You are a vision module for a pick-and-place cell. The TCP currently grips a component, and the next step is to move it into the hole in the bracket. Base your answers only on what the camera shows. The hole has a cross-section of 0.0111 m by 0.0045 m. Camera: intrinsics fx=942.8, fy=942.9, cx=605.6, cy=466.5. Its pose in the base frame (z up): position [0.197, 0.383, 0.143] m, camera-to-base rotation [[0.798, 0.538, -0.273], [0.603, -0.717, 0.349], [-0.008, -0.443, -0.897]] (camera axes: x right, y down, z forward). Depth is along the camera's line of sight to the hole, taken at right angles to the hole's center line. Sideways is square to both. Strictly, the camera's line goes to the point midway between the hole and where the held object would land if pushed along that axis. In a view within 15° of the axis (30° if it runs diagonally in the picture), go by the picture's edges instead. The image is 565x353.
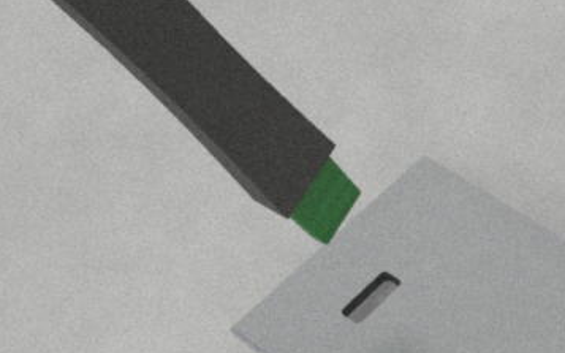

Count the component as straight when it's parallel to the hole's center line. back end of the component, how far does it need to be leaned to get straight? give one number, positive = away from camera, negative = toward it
+11.4°
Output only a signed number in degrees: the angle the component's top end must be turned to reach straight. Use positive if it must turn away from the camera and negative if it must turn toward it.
11.4
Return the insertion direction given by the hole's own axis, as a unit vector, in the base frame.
[0.00, 0.00, -1.00]
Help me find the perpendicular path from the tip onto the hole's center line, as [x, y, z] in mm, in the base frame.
[-0.1, 0.5, 0.0]
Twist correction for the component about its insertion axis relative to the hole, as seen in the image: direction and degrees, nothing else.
clockwise 3.9°
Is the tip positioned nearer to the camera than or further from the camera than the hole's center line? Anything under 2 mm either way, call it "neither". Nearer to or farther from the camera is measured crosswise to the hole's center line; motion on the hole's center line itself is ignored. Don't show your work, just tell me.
neither
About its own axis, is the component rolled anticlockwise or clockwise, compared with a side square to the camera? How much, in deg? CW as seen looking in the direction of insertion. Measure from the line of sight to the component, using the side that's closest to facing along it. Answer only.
13.9° anticlockwise
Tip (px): (336, 214)
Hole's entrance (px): (371, 297)
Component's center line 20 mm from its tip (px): (269, 147)
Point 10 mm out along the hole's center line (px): (356, 259)
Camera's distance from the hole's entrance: 16.7 cm
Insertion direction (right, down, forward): [0.01, 0.44, 0.90]
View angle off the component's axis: 35.0°
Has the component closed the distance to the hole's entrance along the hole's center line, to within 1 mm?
No
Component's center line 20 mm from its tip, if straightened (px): (296, 109)
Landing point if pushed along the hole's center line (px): (369, 299)
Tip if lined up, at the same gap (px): (338, 212)
